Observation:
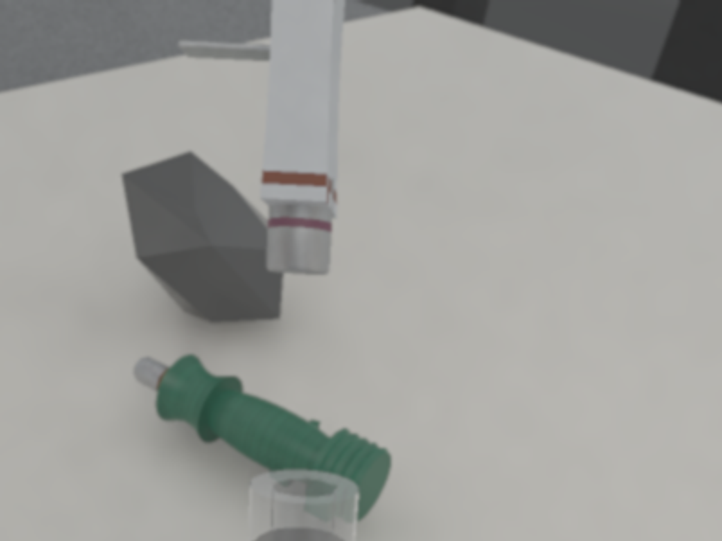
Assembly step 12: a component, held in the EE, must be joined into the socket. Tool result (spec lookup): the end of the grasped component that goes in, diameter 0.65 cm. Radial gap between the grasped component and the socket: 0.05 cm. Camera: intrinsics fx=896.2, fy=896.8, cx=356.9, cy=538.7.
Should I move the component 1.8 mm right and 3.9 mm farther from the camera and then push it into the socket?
Not yet. Swing the component's back end 8.7° closer to the camera, pivoting on its leading end. Then make that move, and slide it straight in.
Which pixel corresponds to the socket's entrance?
(304, 486)
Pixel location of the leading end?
(298, 271)
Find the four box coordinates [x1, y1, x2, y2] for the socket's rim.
[272, 476, 335, 496]
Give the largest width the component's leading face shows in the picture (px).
63
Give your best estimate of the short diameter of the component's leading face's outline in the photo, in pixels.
5
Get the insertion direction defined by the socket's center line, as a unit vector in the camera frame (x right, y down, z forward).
[-0.07, 0.93, 0.36]
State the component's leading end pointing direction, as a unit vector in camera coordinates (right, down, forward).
[-0.06, 0.98, 0.21]
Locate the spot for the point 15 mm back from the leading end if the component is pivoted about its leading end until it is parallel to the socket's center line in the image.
(305, 111)
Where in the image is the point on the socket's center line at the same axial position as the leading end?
(315, 270)
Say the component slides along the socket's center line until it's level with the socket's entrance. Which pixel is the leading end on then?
(287, 495)
